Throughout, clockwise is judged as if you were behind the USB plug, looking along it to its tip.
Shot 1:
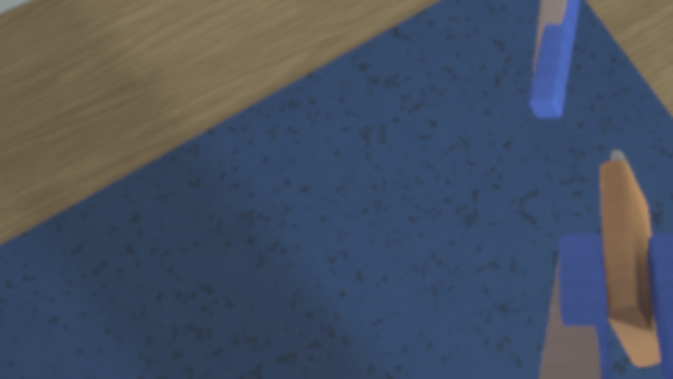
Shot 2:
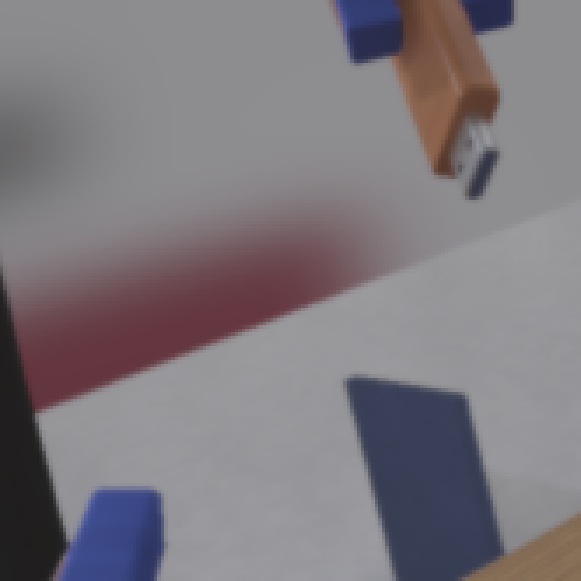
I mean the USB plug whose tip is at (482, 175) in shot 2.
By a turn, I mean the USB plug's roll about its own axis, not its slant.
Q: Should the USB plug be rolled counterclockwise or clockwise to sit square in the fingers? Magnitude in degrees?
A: 23 degrees clockwise
